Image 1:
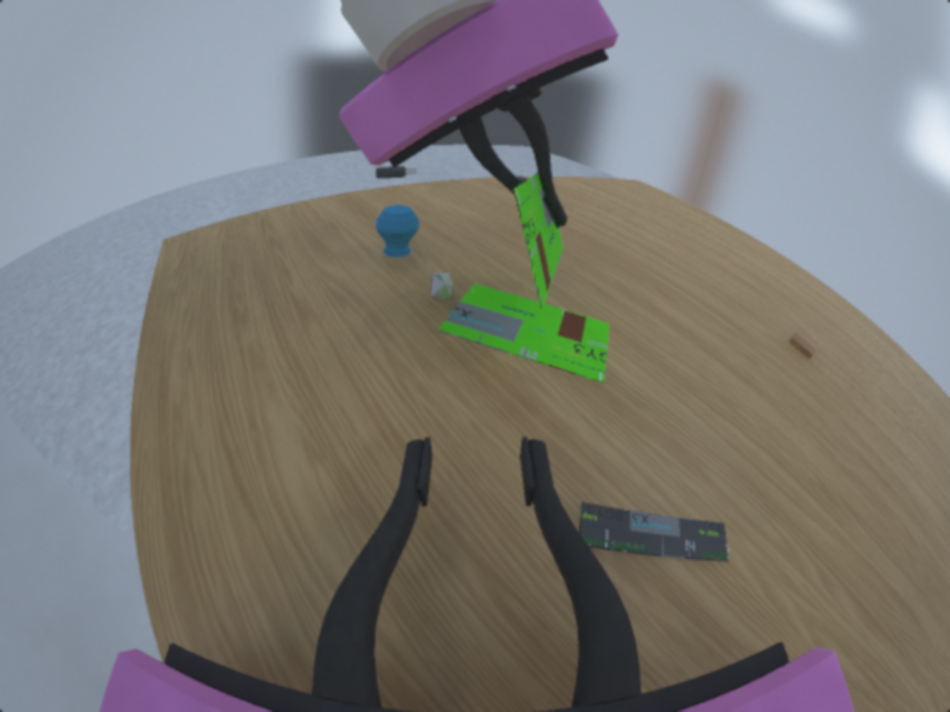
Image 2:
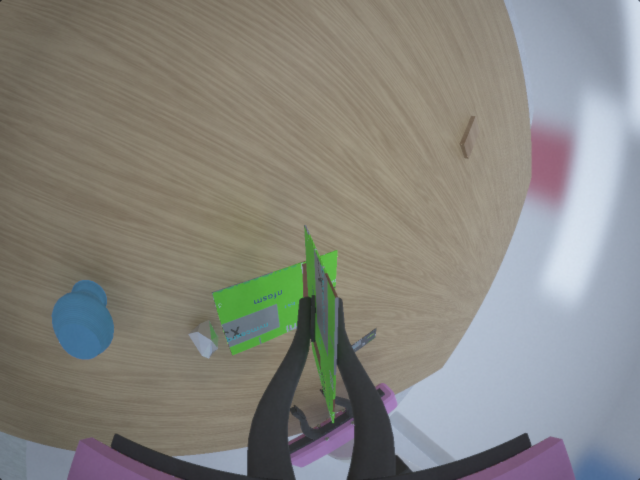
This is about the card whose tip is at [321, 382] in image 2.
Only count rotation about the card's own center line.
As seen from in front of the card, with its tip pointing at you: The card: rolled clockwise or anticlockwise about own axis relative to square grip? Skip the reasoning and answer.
clockwise
